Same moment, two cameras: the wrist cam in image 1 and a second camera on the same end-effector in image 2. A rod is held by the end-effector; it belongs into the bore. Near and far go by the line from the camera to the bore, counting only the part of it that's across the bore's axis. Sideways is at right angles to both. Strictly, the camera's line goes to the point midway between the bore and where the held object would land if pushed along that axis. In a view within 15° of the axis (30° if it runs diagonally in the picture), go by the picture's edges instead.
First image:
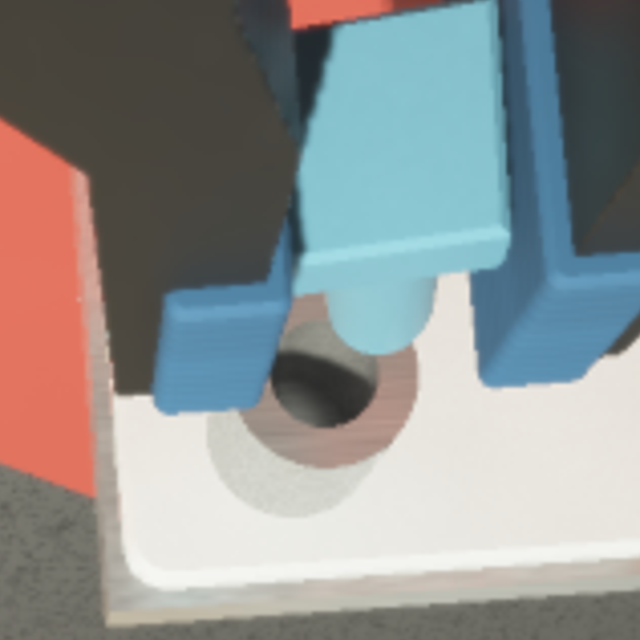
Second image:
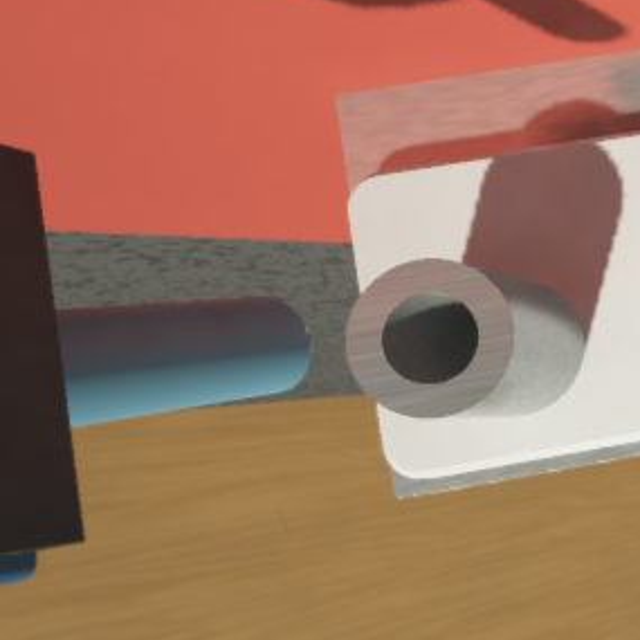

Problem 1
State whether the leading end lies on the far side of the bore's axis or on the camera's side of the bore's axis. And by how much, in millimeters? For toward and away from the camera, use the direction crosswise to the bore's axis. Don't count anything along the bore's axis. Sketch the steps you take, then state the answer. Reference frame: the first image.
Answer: The first image: leading end at [380, 302], bore at [324, 373]
The second image: leading end at [278, 343], bore at [430, 338]
Let g be the gap along the axis, d the offset away from the first image's camera, and s the offset to the right in the first image
s ≈ 1.1 mm
In the first image it looks 6.4 mm out along the axis: 0.39 g + 0.92 d - 0.01 s = 6.4
In the second image it looks 10.1 mm out along the axis: 0.52 g - 0.25 d - 0.82 s = 10.1
Solving: g = 20.4 mm, d = -1.7 mm
So: camera's side, 1.7 mm
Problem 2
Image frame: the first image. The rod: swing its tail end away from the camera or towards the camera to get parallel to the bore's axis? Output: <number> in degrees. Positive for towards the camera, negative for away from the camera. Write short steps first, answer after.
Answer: Leading end at [380, 302]
30 mm back along its center line: [383, 184]
If it were straight, that would be at [502, 94]
The difference has a component of 125.5 px towards the camera
At about 16.64 px/mm, that's 125.5 / 16.64 = 7.5 mm
Its tail end leans asin(7.5 / 30) = 14° that way, so its leading end points away from the camera
So: -14
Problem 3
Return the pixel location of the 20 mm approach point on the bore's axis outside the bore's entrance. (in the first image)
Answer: [377, 279]
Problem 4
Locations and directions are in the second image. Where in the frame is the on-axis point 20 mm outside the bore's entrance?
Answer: [279, 320]
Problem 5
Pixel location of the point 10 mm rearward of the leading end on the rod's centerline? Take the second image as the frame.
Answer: [141, 359]
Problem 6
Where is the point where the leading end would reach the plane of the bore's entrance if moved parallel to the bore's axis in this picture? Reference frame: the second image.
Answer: [433, 356]
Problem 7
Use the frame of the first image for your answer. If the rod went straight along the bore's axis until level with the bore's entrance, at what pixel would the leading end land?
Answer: [326, 395]
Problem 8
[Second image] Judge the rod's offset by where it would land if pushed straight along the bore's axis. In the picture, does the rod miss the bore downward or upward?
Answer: It misses downward in the picture.
